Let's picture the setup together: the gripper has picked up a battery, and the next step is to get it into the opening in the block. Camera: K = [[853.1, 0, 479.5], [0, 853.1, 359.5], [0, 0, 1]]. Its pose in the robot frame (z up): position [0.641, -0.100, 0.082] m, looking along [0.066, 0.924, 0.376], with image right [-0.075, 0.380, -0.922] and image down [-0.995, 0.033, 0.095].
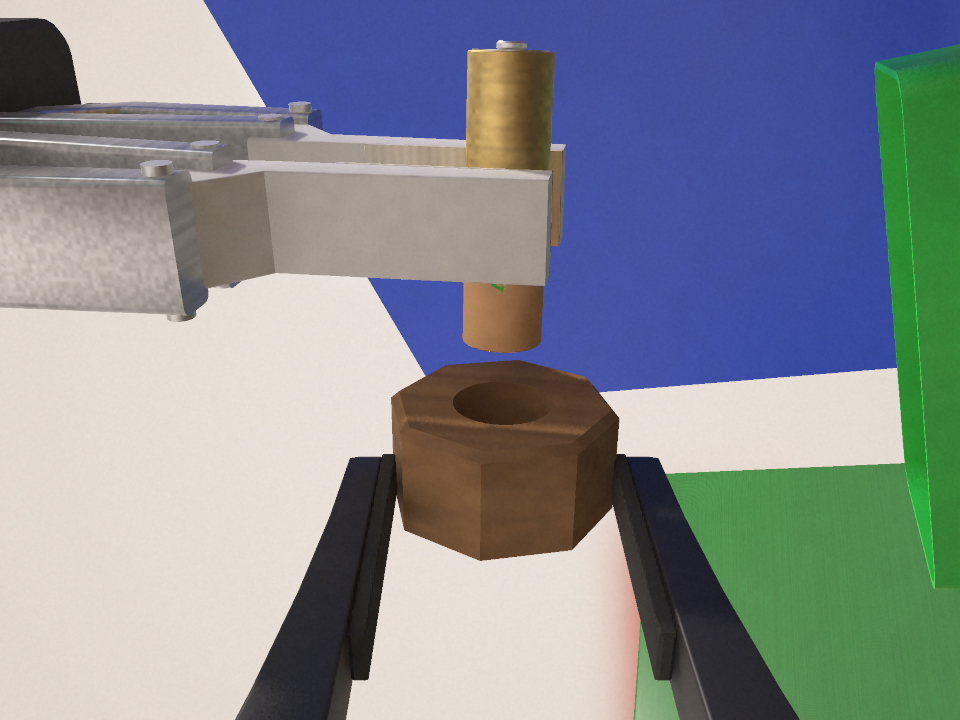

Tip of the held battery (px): (501, 341)
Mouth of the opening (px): (502, 402)
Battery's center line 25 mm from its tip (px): (506, 203)
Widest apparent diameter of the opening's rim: 100 px
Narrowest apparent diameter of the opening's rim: 43 px
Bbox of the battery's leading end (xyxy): [462, 329, 540, 354]
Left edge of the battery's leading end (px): (462, 339)
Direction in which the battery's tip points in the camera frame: [-0.02, 0.94, 0.34]
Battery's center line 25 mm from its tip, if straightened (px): (504, 205)
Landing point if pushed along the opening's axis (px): (501, 373)
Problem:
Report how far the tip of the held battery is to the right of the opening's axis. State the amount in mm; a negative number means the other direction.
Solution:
0
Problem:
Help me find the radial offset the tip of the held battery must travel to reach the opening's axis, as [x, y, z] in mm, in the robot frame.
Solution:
[-5.5, -10.4, -3.9]
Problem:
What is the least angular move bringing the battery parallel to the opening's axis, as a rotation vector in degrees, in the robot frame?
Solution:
[-1, 0, -3]
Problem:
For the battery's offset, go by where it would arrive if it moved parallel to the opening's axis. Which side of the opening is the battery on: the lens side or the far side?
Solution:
the far side
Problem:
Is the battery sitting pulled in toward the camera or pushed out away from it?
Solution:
Pushed out away from the camera, 12 mm.
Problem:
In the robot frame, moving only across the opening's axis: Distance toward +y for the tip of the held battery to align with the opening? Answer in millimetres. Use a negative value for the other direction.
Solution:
-10
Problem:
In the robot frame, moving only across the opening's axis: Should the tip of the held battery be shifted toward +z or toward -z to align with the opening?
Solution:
-z
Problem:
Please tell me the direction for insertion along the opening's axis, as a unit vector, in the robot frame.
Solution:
[-0.89, 0.38, 0.24]
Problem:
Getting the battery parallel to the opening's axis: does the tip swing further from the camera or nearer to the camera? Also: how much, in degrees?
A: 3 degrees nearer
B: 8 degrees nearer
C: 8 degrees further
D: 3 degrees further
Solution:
D
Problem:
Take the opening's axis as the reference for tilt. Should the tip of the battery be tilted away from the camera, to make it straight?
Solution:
Yes
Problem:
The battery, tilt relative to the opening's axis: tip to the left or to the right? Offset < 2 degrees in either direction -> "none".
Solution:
none
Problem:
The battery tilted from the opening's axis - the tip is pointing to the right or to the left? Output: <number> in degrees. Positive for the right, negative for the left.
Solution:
-1
